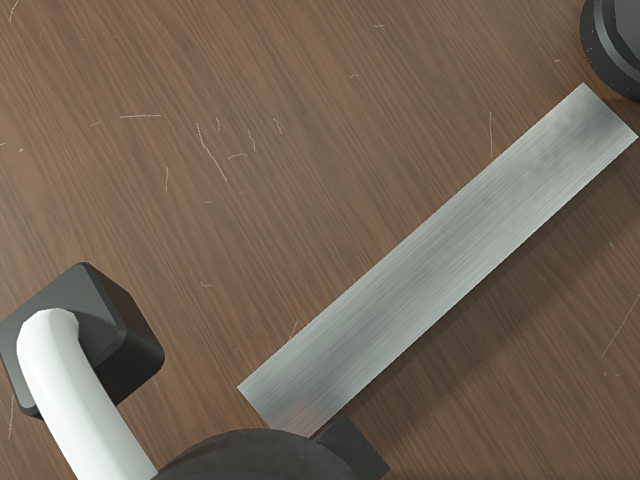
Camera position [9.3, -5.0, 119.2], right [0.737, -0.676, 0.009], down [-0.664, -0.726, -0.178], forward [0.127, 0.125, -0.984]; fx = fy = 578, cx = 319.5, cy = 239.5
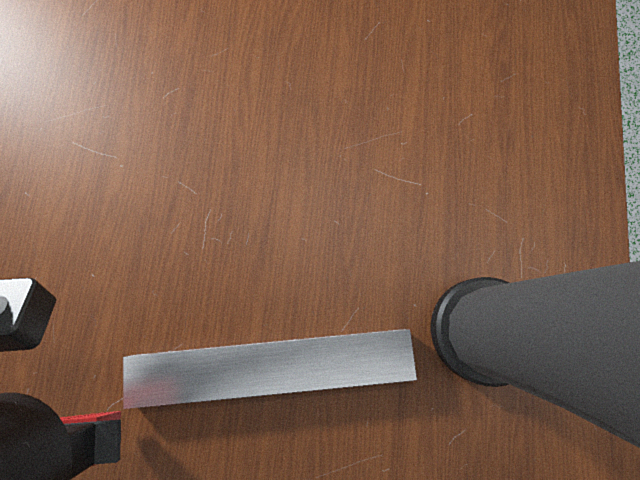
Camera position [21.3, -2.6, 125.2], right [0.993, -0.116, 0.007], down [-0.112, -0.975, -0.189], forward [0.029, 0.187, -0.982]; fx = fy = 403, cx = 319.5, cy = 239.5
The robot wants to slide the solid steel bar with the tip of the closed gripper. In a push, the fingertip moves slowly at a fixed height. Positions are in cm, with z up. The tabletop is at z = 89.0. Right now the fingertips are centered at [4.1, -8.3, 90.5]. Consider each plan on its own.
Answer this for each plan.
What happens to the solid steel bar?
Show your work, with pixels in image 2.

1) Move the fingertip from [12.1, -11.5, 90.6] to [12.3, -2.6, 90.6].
Center of mass: [271, 367]
Path: [214, 443] to [210, 330]
Looking along the push, its line passes 4.8 cm left of the center of mass.
Pushing on the left turns it clockwise.
Answer: It slides, and turns clockwise by about 25° (seen from above).

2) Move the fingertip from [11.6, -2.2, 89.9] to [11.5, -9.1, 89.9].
Center of mass: [271, 367]
Path: [204, 326] to [207, 411]
Looking along the push, its line passes 5.4 cm right of the center of mass.
Pushing on the right turns it counterclockwise.
Answer: It slides, and turns counterclockwise by about 25° (seen from above).

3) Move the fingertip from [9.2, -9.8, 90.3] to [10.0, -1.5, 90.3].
Center of mass: [271, 367]
Path: [178, 425] to [182, 320]
Looking along the push, its line passes 7.4 cm left of the center of mass.
Pushing on the left turns it clockwise.
Answer: It slides, and turns clockwise by about 30° (seen from above).

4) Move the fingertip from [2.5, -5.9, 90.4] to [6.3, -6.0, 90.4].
Center of mass: [271, 367]
Path: [93, 385] to [139, 380]
The line of the push goes through the center of mass.
That leaves almost no lever to turn it.
Answer: It slides along with almost no turn.

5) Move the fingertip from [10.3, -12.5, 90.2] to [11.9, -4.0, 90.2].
Center of mass: [271, 367]
Path: [194, 459] to [207, 348]
Looking along the push, its line passes 5.4 cm left of the center of mass.
Pushing on the left turns it clockwise.
Answer: It slides, and turns clockwise by about 20° (seen from above).
